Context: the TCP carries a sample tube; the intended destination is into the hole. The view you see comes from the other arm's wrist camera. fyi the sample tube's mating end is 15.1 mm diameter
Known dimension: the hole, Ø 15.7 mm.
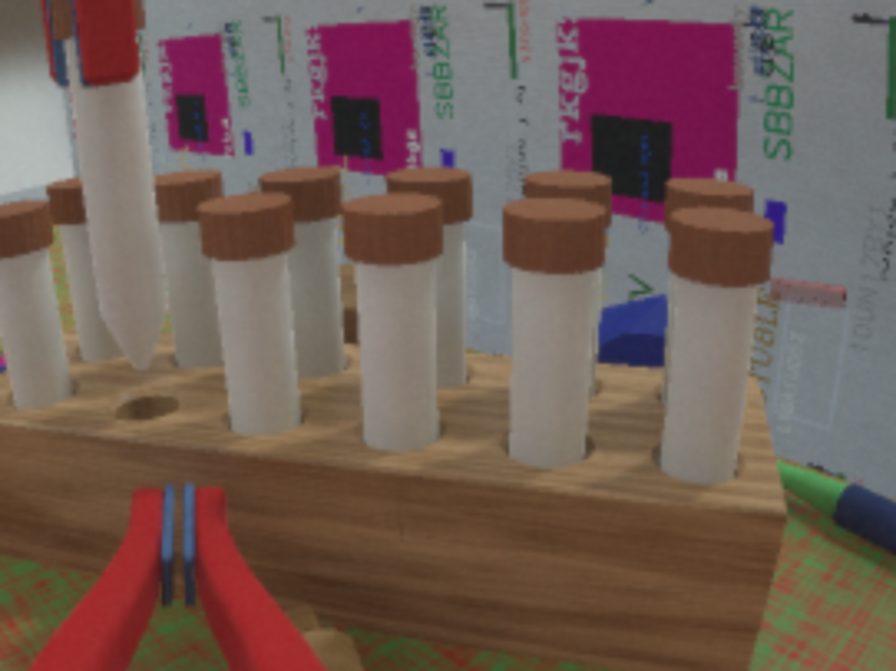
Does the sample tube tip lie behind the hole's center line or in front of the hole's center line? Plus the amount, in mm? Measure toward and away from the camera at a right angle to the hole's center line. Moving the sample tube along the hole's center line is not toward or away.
0 mm
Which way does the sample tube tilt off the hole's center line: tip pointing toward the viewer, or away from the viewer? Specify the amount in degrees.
2.4° away
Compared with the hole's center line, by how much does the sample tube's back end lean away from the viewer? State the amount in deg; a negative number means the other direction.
-2.4
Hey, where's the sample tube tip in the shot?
(142, 366)
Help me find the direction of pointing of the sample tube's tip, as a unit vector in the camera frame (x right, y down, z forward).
[0.07, 0.89, 0.45]
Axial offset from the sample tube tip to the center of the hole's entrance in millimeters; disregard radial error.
9 mm
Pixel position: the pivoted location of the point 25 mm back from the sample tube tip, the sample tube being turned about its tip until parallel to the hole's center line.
(126, 261)
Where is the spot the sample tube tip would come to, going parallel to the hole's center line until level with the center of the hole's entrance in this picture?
(147, 402)
